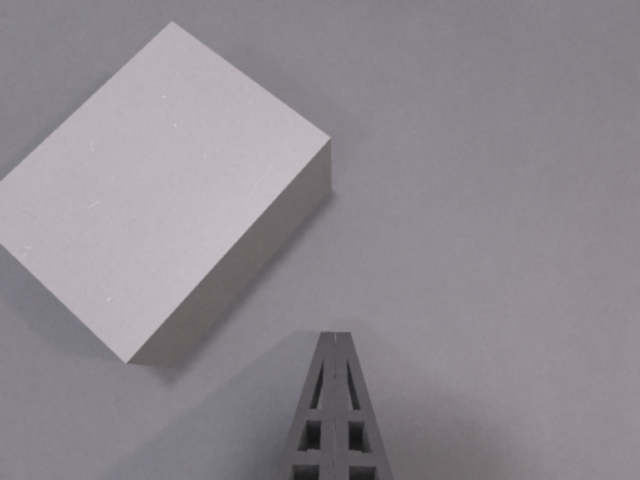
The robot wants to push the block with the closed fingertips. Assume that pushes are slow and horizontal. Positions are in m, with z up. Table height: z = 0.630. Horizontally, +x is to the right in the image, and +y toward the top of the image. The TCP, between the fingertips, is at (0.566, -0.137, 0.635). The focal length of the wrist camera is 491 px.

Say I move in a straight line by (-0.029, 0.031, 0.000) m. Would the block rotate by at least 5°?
Yes.
